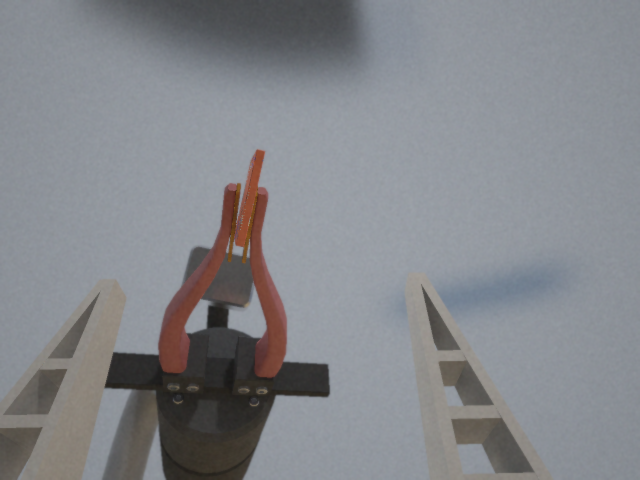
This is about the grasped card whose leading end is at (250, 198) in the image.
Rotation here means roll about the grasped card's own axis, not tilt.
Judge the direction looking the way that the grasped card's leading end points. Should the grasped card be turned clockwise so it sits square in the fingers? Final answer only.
Yes
